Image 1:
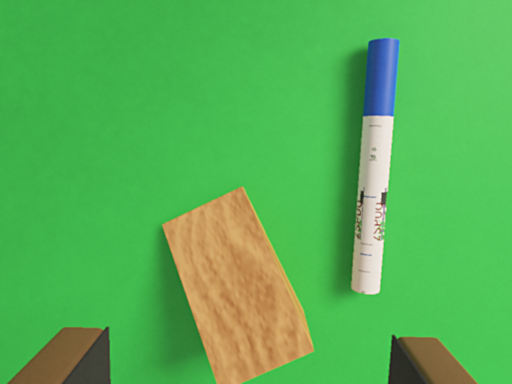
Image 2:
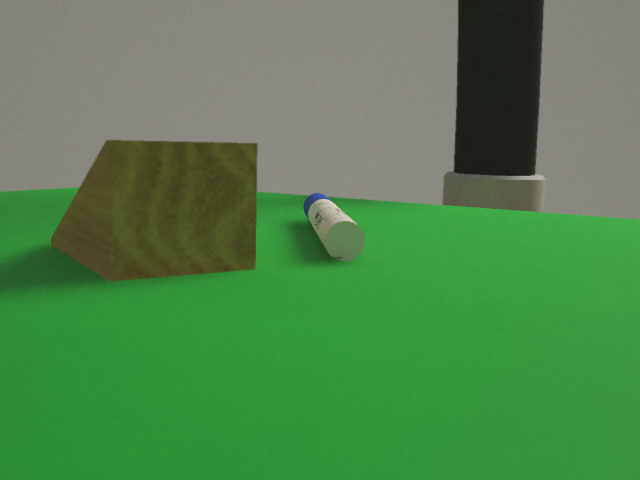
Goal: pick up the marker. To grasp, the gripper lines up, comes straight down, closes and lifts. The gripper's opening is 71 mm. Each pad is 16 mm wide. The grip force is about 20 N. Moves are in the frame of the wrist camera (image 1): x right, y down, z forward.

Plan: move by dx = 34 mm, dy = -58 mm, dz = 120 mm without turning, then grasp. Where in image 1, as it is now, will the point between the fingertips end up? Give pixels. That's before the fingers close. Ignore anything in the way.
[313, 163]

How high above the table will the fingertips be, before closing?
10 mm

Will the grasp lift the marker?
No.
